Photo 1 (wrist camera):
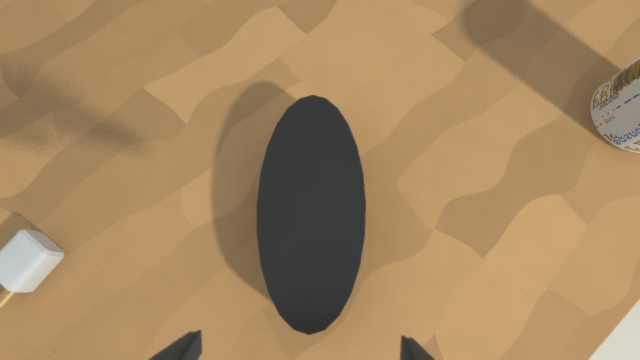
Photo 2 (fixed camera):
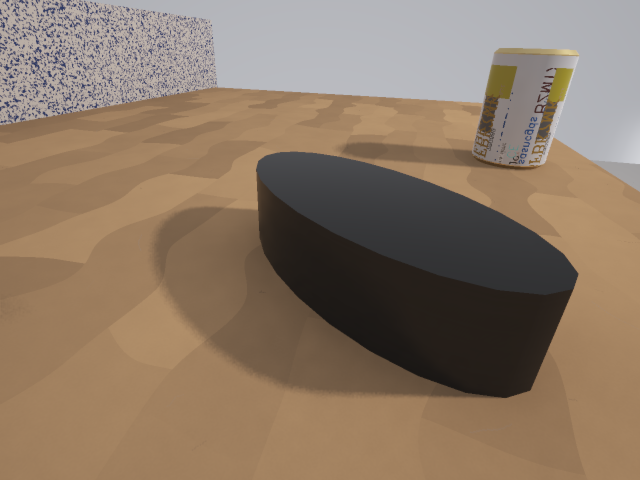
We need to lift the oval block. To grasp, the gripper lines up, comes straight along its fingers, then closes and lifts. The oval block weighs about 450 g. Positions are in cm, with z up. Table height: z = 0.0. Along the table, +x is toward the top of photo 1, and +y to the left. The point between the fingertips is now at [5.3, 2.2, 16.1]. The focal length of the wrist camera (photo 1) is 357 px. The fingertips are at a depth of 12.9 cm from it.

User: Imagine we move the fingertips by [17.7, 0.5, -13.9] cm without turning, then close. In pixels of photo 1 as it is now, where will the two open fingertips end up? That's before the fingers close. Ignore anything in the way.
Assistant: [269, 99] and [351, 100]

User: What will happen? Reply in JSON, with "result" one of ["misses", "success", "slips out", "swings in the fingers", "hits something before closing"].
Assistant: {"result": "slips out"}
